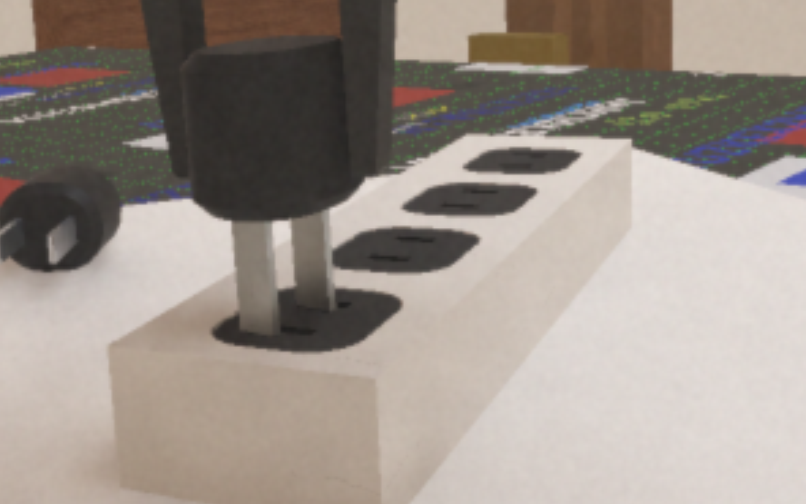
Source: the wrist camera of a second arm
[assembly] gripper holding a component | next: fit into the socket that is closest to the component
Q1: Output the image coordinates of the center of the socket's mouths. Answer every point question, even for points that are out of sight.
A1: (308, 316)
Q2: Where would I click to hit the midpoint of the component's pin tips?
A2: (289, 321)
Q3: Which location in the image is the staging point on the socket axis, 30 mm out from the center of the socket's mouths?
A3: (297, 114)
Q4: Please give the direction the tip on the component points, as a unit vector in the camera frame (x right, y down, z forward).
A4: [0.08, 0.98, 0.19]
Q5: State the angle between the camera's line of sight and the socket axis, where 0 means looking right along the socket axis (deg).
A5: 72°
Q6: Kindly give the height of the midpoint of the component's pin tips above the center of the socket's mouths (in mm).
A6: 0.2 mm
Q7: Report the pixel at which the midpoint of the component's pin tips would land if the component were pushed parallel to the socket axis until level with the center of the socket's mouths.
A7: (289, 323)
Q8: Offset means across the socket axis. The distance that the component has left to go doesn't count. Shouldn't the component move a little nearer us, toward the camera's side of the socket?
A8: No
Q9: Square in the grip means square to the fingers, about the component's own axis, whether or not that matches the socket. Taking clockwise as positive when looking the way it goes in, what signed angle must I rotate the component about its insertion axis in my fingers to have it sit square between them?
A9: -20°
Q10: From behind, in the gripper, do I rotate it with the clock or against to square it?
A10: against
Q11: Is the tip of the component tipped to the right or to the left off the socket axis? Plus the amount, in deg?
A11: Right, 1°
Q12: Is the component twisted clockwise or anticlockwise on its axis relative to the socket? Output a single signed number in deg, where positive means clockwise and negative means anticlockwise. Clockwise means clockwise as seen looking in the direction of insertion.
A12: 14
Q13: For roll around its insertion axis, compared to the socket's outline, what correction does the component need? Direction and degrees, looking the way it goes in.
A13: Counterclockwise 14°
